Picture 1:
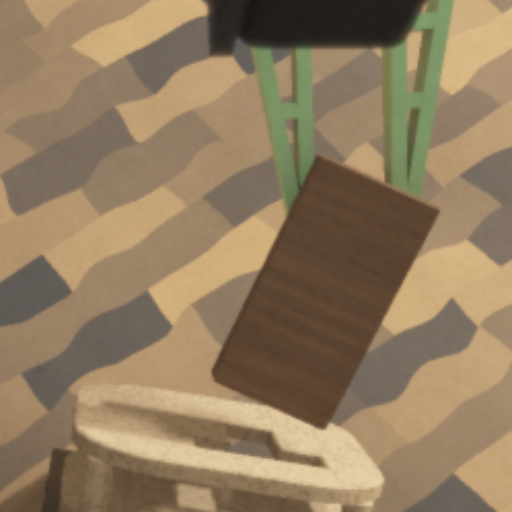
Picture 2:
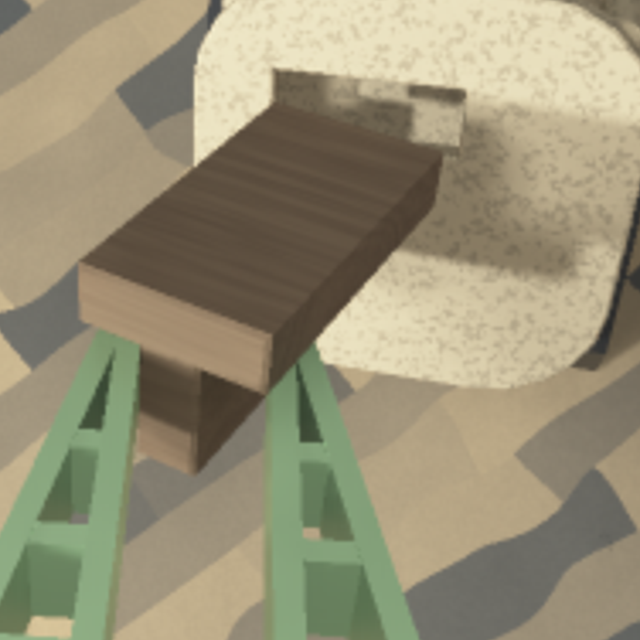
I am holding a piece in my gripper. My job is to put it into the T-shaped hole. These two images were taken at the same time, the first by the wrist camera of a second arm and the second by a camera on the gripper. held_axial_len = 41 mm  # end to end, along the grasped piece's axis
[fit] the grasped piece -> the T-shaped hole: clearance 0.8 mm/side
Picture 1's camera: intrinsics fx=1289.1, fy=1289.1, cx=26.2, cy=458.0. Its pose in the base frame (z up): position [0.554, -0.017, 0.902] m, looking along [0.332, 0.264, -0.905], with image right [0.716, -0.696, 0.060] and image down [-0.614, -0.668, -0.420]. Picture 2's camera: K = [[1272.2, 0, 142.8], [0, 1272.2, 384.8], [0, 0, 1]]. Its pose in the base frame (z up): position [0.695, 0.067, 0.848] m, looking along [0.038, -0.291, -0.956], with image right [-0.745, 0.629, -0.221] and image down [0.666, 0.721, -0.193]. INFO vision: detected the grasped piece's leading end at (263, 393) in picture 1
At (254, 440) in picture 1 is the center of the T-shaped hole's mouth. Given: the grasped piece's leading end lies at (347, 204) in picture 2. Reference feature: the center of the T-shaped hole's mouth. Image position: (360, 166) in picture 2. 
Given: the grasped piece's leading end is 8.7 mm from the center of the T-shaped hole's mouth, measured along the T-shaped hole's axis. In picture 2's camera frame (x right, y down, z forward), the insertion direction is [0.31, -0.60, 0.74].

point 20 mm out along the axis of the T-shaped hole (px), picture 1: (276, 332)
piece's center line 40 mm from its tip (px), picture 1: (368, 185)
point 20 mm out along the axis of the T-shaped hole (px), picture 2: (328, 250)
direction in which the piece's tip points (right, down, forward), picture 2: [0.54, -0.53, 0.66]
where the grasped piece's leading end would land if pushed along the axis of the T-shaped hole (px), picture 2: (360, 169)
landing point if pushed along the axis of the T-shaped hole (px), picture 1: (253, 439)
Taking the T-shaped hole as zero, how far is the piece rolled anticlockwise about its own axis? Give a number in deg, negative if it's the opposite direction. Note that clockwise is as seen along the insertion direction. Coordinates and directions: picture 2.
-3
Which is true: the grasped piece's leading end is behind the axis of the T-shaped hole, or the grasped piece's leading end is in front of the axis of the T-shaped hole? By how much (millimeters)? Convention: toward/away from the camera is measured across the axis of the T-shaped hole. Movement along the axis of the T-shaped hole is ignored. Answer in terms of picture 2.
behind, 0.4 mm
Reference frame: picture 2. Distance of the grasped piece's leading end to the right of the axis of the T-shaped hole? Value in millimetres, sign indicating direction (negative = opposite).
0.2
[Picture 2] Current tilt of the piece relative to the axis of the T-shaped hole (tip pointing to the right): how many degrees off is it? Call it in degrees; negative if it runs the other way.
14
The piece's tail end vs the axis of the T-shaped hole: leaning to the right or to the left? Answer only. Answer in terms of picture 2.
left
